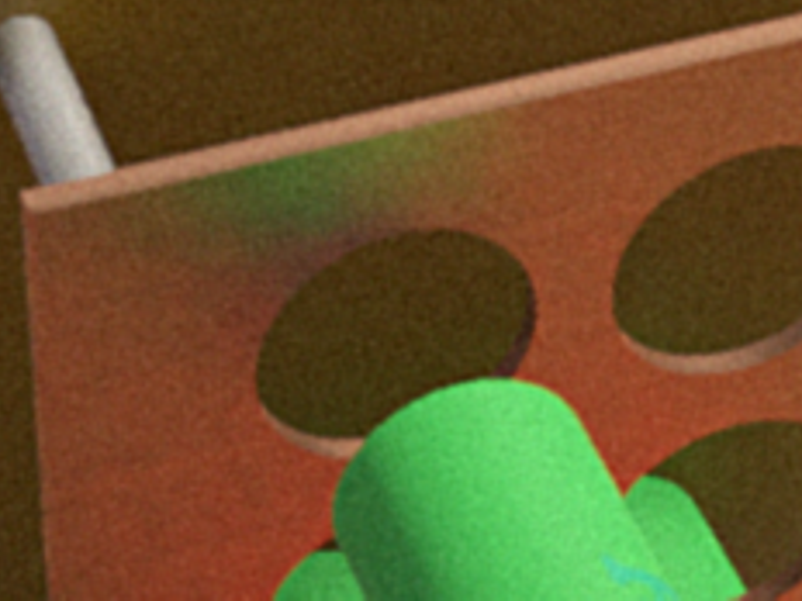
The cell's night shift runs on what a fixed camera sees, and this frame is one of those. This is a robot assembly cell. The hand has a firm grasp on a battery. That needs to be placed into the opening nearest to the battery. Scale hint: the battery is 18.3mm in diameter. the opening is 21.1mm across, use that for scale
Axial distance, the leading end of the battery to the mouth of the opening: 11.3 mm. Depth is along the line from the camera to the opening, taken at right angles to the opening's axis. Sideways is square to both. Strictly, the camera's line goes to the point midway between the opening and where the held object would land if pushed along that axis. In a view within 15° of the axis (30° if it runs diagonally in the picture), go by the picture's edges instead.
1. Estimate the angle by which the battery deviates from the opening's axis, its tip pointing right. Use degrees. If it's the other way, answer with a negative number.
0
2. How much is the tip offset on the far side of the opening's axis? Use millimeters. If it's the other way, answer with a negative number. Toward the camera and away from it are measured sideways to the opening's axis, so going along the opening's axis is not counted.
1.9
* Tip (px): (456, 479)
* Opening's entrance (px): (397, 345)
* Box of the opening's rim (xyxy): [255, 229, 536, 458]
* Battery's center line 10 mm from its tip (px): (511, 586)
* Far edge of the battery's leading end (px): (496, 557)
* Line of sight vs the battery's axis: 50°
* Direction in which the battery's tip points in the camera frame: [-0.26, -0.50, 0.82]
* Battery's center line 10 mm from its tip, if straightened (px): (511, 586)
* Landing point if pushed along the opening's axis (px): (397, 366)
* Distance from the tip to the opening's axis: 2.0 mm
